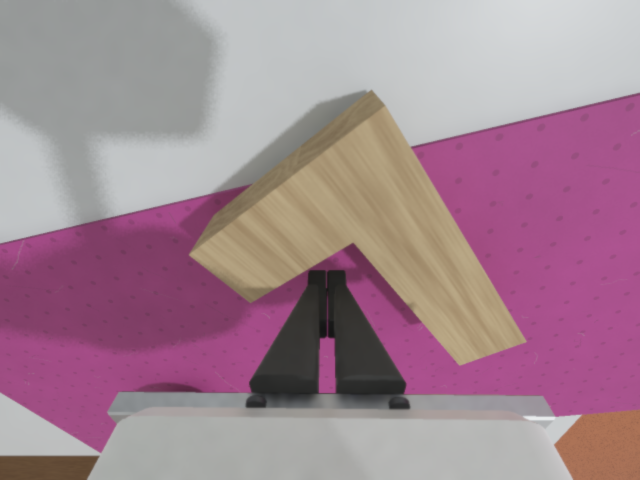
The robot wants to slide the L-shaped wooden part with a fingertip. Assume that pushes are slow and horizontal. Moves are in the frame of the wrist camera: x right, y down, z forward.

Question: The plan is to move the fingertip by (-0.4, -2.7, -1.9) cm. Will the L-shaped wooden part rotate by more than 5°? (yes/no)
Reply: yes

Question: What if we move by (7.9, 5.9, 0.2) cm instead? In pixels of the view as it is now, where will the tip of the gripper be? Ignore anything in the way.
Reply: (519, 422)

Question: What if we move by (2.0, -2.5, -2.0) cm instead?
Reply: (387, 211)
